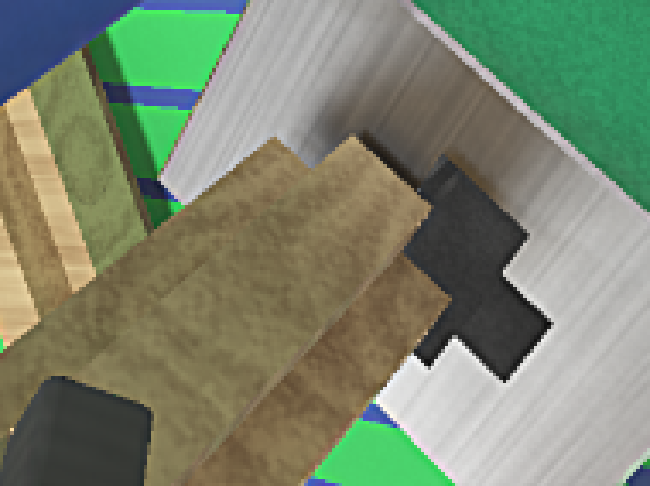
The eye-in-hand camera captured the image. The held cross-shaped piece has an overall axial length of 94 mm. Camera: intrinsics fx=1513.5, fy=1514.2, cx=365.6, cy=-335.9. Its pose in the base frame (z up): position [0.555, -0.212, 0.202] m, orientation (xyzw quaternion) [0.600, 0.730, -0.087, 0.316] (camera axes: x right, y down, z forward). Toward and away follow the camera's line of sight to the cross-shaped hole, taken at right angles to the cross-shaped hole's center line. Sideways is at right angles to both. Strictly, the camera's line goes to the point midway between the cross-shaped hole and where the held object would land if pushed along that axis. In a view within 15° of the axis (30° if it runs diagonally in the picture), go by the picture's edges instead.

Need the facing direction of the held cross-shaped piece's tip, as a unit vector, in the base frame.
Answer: [0.14, -0.09, -0.99]

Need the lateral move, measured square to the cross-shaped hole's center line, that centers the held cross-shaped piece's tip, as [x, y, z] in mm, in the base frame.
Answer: [-0.6, 8.7, 0.0]

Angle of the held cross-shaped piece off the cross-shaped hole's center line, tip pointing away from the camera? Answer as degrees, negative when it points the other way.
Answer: 10

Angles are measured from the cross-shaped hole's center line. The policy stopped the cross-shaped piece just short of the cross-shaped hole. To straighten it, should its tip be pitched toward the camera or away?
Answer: Its tip should be pitched toward the camera.

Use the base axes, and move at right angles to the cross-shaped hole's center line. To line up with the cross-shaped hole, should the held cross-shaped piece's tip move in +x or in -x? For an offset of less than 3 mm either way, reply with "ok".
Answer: ok

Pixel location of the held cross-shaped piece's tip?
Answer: (337, 249)

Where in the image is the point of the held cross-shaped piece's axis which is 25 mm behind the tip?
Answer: (189, 395)

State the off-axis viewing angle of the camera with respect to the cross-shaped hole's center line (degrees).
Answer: 49 degrees

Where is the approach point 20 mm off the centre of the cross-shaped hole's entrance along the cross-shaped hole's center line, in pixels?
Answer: (310, 397)

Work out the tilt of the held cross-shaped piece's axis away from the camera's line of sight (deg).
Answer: 41 degrees

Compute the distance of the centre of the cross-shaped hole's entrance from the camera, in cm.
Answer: 15.6 cm

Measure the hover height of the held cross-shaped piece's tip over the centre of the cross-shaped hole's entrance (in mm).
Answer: 3.8 mm

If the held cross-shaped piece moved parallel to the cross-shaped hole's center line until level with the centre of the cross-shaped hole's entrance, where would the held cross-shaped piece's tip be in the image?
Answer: (359, 228)

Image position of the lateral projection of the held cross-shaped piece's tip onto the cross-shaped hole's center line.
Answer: (413, 287)
